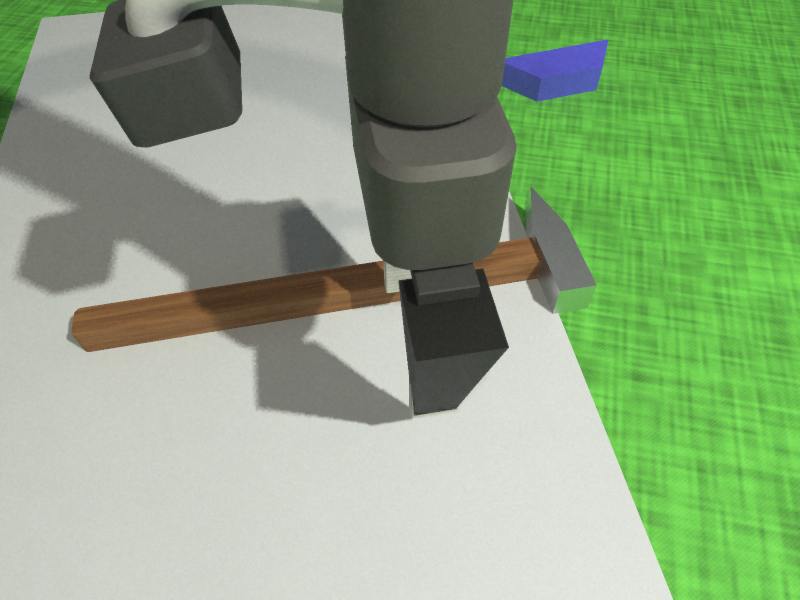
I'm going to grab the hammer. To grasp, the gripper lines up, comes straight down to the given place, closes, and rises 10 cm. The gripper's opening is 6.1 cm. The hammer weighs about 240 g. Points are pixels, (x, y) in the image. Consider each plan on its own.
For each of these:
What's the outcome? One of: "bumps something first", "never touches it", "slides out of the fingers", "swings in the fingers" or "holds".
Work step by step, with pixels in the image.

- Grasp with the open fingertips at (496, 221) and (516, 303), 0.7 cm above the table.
Way in: clear.
The fingers overlap it by 0.8 cm from their tips.
Width at the pads: 1.9 cm
Once gripped, the pads press on it head-on.
Weight: about 240 g
Center of mass: (514, 262), 0.4 cm horizontally from the middle of where it's gripped
The pads can hold that.
Answer: holds

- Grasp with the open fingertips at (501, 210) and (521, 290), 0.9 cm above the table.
Way in: clear.
The fingers overlap it by 0.6 cm from their tips.
Width at the pads: 1.9 cm
Once gripped, the pads press on it head-on.
Weight: about 240 g
Center of mass: (514, 262), 0.2 cm horizontally from the middle of where it's gripped
The pads can hold that.
Answer: holds
